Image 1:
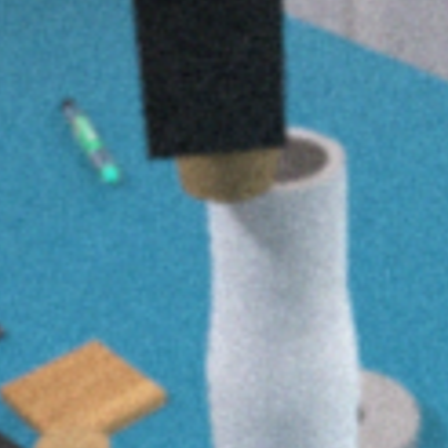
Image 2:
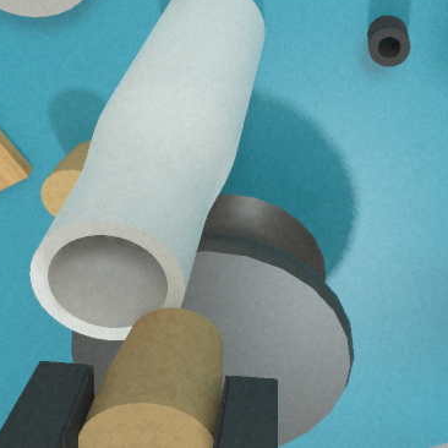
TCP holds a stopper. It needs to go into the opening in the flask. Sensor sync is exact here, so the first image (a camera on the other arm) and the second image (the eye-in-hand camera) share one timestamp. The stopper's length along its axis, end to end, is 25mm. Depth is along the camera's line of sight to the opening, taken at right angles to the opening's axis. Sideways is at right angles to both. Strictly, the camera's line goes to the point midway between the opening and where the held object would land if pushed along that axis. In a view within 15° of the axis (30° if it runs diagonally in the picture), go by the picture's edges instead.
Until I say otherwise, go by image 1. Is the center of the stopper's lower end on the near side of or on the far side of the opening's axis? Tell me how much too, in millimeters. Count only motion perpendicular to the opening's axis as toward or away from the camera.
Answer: Near side, 14.3 mm

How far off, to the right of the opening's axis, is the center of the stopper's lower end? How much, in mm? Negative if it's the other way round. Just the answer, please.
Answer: -9.4

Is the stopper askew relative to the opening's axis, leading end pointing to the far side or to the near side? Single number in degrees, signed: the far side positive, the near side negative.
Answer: 0

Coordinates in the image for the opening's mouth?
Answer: [274, 158]

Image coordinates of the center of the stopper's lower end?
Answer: [228, 180]

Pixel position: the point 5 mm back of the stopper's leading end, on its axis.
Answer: [226, 156]

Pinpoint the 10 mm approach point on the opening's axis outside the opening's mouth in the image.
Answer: [273, 113]

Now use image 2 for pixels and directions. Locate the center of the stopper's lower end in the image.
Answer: [175, 343]

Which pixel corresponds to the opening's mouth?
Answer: [108, 283]

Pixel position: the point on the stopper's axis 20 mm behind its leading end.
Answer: [153, 428]

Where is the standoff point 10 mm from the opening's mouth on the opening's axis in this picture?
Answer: [92, 319]

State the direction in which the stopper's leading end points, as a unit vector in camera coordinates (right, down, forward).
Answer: [-0.04, -0.46, 0.89]

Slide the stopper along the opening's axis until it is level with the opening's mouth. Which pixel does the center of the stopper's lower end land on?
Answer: [178, 332]

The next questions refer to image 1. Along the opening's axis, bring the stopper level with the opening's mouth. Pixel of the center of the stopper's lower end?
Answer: [229, 194]
